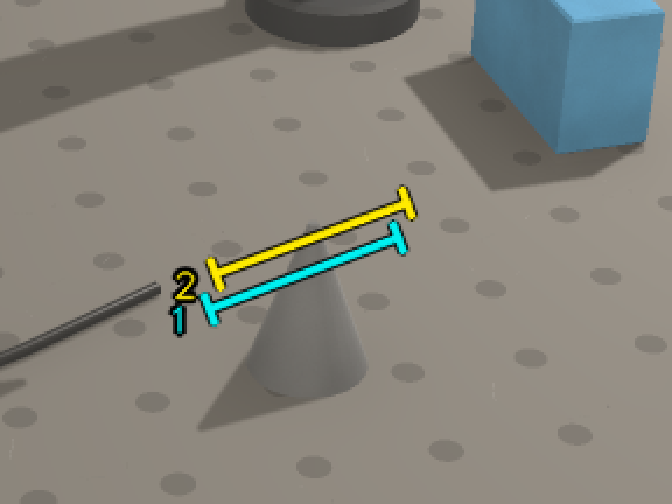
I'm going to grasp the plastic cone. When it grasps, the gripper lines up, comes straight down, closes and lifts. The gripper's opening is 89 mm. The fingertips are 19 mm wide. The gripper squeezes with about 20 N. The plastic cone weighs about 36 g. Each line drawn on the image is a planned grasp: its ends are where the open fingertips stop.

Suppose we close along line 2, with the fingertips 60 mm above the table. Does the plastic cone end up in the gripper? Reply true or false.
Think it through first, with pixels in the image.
Open fingertips: [215, 273] and [407, 203]
Way in: clear.
The fingers overlap it by 4 mm from their tips.
Width at the pads: 5 mm
Once gripped, the pads press on it about 20° from head-on.
Weight: about 36 g
Center of mass: [308, 325], 0 mm horizontally from the middle of where it's gripped
The pads can hold that.
Answer: true
